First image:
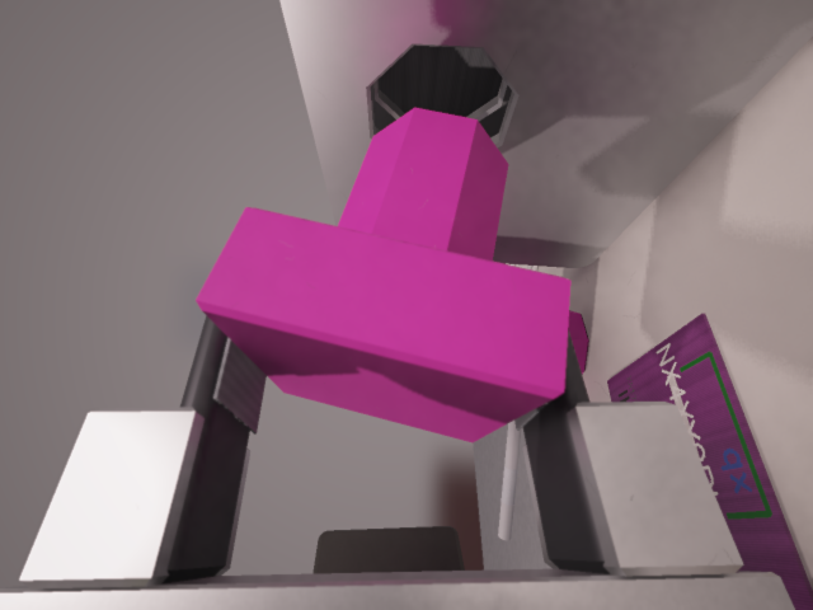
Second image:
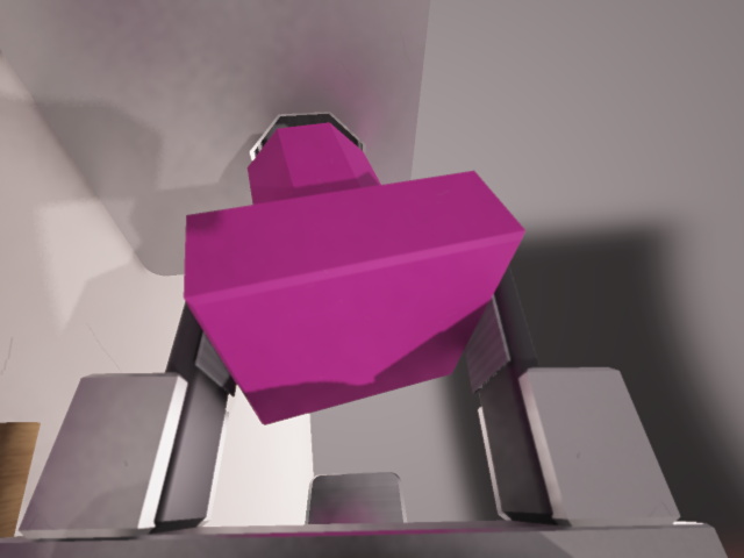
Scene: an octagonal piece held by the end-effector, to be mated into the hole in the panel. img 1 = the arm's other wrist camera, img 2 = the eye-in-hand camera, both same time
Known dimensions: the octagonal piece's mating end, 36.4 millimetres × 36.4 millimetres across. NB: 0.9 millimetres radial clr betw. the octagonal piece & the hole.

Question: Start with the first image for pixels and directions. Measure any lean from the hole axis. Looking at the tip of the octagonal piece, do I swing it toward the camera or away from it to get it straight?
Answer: Toward
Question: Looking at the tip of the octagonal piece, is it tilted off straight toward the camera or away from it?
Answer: Away
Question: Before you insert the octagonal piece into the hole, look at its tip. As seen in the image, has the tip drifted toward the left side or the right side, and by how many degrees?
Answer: The right side, 9.5 degrees
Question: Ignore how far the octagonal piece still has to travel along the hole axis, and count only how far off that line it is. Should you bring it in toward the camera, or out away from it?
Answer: In toward the camera
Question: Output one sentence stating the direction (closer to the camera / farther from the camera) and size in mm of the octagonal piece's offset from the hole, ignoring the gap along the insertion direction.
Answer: The octagonal piece is 5 mm farther from the camera.
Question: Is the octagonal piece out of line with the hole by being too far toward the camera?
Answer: No
